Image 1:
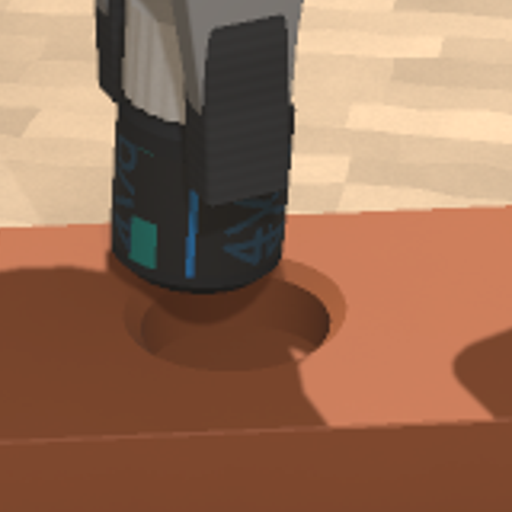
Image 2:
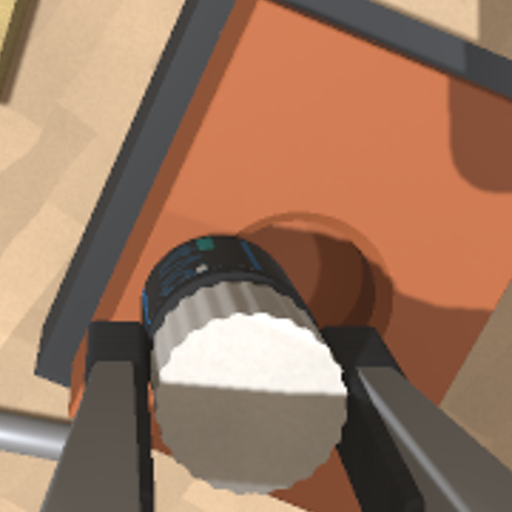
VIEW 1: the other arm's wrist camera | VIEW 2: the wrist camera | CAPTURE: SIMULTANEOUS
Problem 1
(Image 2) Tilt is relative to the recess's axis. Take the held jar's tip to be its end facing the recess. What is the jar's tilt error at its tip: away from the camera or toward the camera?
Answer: The tip is off by 6° away from the camera.
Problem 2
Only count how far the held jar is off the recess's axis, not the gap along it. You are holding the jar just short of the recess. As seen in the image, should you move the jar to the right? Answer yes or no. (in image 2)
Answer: Yes
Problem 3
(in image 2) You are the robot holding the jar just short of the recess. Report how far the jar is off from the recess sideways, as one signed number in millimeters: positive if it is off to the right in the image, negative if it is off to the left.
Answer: -11.1 mm
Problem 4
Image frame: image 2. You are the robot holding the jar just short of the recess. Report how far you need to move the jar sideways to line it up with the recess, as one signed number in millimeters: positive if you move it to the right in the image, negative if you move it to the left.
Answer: +11.1 mm
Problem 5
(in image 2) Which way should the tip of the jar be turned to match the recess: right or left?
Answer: Right
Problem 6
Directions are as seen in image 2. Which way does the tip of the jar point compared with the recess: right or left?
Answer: Left
